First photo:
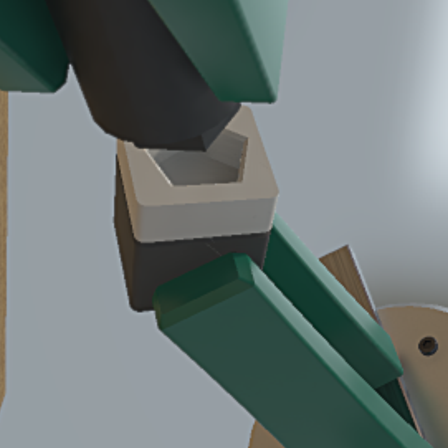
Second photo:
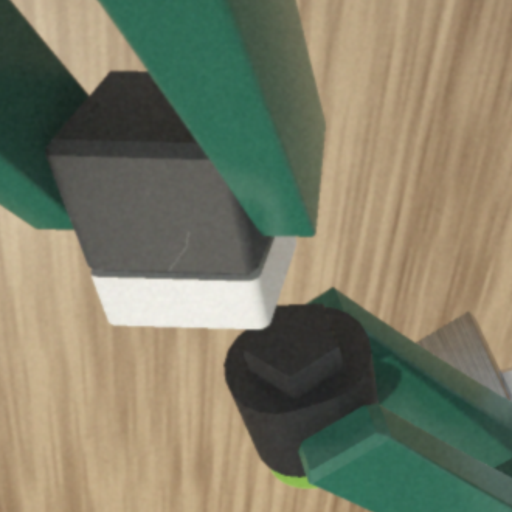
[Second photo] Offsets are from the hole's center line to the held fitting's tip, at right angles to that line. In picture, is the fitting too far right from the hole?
Yes
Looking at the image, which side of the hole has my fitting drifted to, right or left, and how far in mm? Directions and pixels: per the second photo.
Right, 9.1 mm
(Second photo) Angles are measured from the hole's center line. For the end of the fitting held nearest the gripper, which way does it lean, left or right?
right
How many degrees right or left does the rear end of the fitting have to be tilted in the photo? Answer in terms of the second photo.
4° left.
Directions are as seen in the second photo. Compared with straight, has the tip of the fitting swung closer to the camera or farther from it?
closer
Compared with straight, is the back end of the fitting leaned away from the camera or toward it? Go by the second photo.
Away from the camera
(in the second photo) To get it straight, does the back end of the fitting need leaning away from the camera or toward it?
Toward the camera
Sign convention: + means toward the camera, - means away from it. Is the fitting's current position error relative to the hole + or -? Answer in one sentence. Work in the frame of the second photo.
The error is -.
